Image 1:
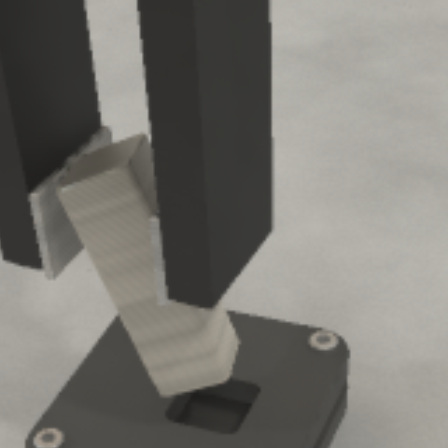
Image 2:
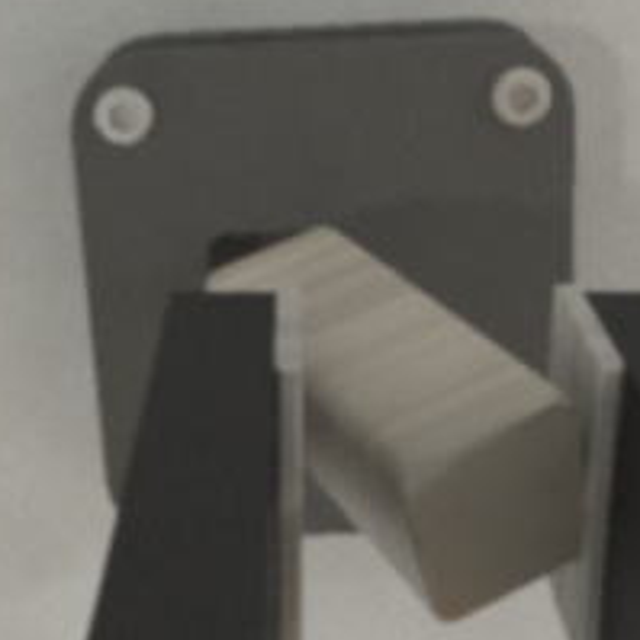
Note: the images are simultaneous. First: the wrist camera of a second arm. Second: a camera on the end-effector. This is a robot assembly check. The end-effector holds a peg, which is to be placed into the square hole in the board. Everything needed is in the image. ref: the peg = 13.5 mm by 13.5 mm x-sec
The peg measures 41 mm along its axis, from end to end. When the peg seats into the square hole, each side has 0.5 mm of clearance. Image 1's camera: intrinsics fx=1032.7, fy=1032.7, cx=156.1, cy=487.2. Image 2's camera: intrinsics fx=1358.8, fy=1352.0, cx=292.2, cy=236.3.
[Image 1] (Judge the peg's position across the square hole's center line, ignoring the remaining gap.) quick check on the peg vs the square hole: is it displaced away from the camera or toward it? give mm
toward the camera, 2 mm
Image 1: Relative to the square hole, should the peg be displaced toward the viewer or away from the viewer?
Away from the viewer
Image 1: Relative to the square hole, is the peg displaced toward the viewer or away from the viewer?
Toward the viewer
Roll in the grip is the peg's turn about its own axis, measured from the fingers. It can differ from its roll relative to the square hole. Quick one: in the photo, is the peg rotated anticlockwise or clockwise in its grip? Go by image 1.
It's rotated anticlockwise in its grip.
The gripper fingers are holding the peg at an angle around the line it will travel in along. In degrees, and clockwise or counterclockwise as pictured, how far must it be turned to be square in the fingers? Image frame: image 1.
17 degrees, clockwise
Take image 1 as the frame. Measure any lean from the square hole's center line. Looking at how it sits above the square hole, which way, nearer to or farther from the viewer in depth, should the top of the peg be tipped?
Toward the viewer
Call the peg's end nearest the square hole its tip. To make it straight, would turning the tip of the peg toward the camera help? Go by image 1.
No
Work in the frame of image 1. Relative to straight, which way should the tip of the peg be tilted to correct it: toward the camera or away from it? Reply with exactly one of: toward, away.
away
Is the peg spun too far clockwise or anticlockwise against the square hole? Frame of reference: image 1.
anticlockwise
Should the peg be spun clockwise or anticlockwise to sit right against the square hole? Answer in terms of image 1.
clockwise
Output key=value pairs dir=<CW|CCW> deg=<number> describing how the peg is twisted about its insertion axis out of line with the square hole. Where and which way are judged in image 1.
dir=CCW deg=14
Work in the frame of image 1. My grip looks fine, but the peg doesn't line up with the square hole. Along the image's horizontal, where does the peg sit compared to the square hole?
To the left of it.
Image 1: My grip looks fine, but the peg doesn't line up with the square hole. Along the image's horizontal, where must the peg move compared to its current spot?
To the right of it.
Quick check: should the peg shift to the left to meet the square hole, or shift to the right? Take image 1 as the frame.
It should shift to the right.
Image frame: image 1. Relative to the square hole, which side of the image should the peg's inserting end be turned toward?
Left
